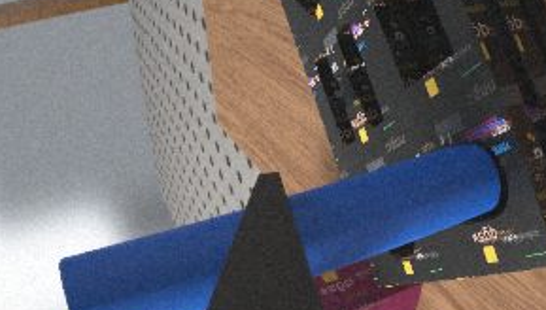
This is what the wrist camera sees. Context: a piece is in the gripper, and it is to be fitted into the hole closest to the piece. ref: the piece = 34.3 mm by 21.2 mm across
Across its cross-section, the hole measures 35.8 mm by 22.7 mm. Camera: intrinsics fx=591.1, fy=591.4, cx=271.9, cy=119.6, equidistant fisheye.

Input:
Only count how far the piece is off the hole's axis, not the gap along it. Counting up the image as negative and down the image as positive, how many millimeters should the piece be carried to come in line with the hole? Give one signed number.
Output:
+2 mm

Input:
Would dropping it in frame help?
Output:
Yes

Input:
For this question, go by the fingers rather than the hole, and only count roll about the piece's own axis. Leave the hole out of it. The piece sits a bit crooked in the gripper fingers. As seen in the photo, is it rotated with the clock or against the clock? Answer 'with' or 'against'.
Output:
against

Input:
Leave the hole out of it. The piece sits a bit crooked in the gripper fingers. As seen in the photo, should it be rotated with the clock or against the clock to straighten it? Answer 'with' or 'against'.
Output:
with

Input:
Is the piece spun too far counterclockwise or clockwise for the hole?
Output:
Clockwise

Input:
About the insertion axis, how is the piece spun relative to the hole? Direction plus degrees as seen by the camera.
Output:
CW 9.5°
